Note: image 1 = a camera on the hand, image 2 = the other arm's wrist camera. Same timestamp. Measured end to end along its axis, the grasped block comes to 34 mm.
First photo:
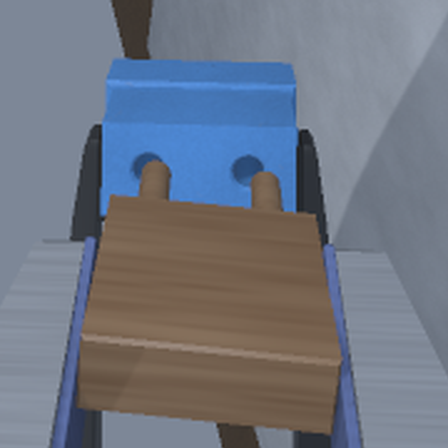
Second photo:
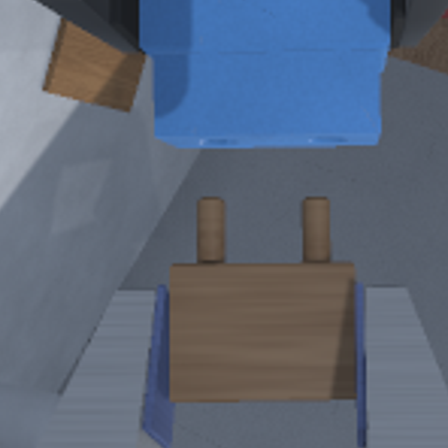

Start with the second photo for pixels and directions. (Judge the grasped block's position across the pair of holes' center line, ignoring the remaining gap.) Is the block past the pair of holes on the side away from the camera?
Yes
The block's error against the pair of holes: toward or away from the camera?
Away
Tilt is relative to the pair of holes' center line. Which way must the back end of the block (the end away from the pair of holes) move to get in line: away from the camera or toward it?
Away from the camera
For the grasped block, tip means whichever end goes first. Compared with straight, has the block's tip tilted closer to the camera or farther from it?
Farther from the camera.
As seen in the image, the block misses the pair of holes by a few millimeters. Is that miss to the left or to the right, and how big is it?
To the left, 1.7 mm
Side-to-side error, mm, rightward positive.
-1.7 mm
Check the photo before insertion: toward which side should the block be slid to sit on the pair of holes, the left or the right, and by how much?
The right, 1.7 mm
